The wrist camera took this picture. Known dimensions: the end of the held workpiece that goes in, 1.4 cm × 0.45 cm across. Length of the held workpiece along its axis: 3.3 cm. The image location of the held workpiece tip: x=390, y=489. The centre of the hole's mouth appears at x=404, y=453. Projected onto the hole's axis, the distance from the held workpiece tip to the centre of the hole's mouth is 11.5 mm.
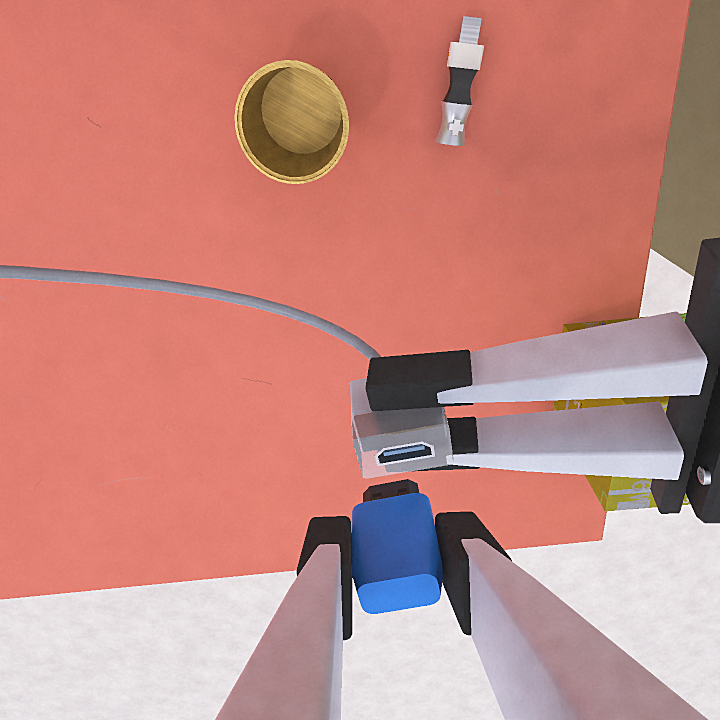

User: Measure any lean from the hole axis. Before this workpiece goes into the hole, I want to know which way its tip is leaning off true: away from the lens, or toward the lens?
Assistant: Away from the lens
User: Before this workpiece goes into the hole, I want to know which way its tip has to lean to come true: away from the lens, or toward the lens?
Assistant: Toward the lens
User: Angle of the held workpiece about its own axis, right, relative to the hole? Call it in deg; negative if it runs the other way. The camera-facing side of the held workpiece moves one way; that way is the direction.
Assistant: -2
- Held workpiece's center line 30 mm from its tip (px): x=398, y=582
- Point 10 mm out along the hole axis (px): x=408, y=482
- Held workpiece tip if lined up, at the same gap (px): x=409, y=486
